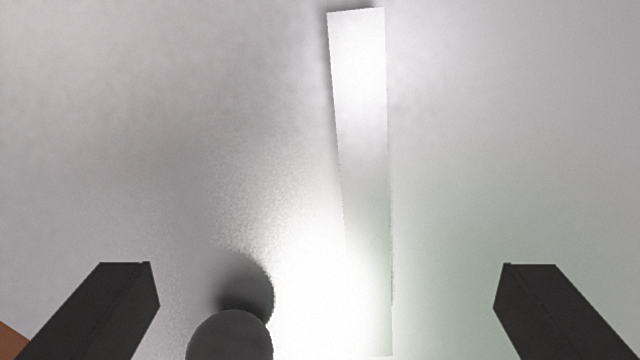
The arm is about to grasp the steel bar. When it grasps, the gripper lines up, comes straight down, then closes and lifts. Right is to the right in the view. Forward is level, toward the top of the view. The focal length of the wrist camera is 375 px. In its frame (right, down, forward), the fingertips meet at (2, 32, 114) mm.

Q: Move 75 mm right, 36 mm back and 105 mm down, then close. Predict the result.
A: A finger hits the steel bar on the way in.

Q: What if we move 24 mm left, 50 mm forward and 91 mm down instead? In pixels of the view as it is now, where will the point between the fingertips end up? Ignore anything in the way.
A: (274, 69)

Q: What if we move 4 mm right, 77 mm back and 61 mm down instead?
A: (331, 322)

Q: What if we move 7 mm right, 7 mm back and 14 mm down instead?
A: (345, 273)

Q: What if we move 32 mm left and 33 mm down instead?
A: (243, 227)

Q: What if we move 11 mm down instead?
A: (325, 261)

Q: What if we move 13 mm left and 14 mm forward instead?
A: (280, 244)

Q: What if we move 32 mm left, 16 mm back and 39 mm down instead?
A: (248, 250)
